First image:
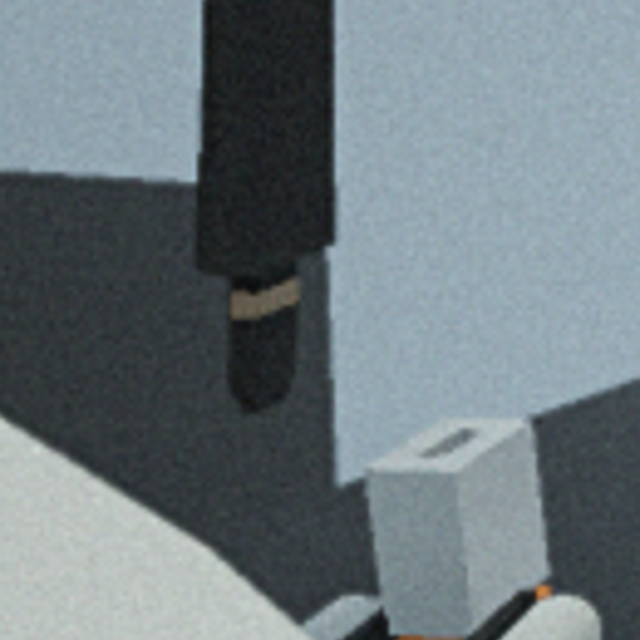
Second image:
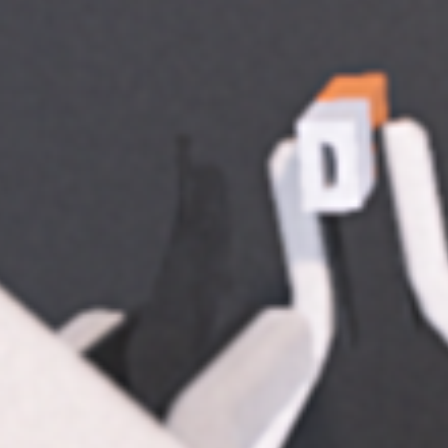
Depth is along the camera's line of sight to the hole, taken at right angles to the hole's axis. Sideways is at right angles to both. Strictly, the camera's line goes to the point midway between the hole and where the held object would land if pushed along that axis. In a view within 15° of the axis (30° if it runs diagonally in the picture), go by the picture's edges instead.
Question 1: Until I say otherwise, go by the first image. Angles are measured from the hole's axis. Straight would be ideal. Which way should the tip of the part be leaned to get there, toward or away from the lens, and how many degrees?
Toward the lens, 6°
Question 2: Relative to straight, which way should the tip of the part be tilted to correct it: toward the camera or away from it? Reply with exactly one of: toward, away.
toward
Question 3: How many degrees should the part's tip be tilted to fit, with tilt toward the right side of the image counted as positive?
8°
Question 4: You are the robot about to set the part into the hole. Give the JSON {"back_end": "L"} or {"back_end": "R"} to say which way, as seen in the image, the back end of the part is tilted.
{"back_end": "R"}
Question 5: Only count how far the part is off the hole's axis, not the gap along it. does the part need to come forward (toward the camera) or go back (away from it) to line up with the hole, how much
forward, 5.4 mm
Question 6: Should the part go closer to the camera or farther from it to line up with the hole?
Closer
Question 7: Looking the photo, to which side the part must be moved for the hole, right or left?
Right
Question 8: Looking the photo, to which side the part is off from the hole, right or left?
Left
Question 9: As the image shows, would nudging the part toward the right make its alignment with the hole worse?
No
